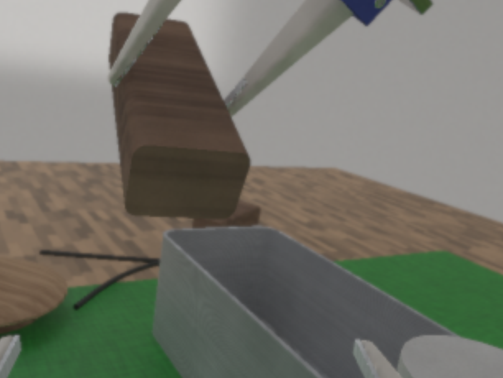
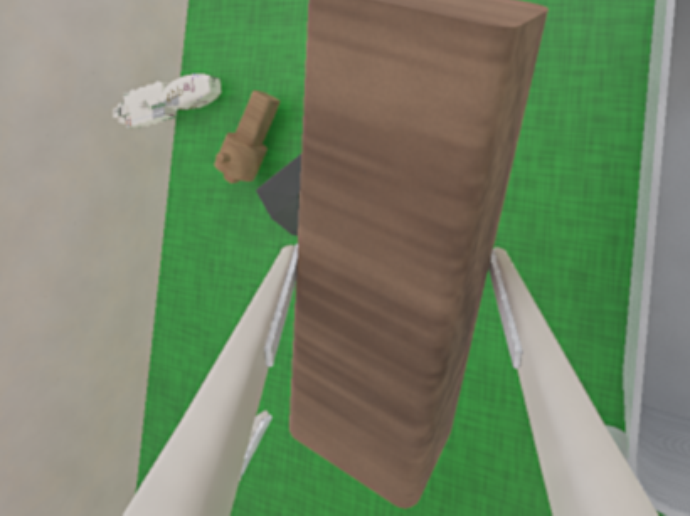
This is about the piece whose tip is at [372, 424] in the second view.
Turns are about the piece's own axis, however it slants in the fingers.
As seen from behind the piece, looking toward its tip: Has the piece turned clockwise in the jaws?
Yes

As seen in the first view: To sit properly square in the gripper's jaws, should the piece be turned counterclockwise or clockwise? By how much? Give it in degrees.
Clockwise, 28°

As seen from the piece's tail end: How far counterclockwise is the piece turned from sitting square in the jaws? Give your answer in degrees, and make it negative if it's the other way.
-28
